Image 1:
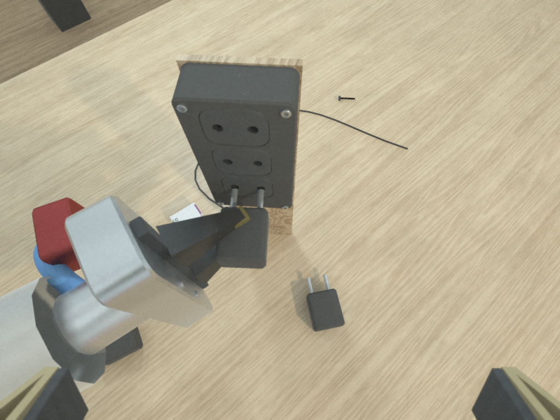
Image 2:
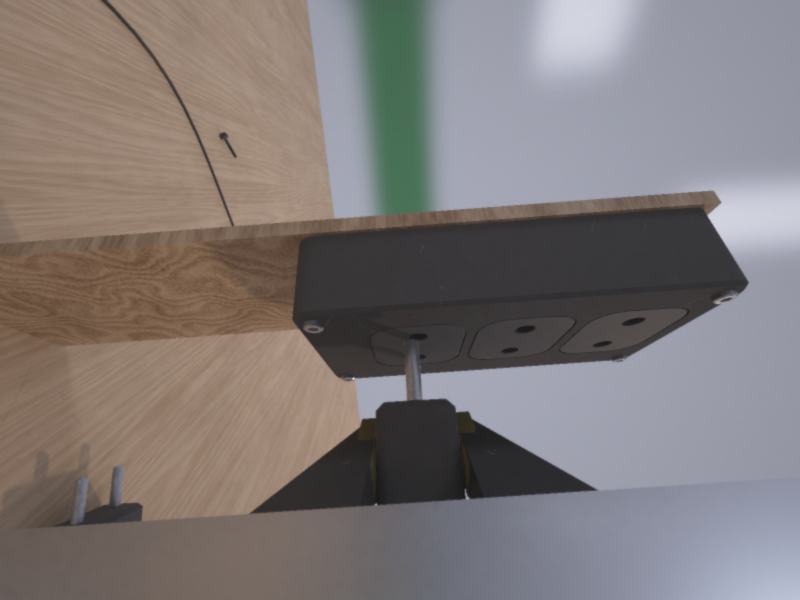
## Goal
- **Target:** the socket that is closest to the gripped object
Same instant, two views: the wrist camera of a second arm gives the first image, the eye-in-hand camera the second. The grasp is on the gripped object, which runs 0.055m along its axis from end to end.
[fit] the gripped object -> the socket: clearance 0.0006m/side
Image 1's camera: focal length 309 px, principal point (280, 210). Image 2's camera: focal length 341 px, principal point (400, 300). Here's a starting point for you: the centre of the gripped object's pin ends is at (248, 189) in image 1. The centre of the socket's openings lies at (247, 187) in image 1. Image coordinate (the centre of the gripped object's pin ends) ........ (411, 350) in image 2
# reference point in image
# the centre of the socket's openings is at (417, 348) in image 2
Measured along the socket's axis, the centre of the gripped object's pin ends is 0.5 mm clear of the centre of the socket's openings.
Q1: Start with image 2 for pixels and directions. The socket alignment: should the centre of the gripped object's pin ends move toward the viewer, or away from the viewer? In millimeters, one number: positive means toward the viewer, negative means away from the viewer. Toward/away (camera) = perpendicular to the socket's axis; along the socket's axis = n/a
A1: 0
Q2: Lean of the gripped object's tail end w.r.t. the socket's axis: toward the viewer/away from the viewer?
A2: Away
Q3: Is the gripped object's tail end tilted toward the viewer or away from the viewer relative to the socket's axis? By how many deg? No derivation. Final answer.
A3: Away, 1.8 degrees
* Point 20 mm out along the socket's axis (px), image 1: (244, 213)
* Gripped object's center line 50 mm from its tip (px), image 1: (241, 256)
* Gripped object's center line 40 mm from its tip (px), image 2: (420, 492)
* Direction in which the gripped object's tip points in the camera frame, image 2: [-0.05, -0.90, 0.44]
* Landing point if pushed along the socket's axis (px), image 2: (411, 348)
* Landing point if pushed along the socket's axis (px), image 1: (248, 189)
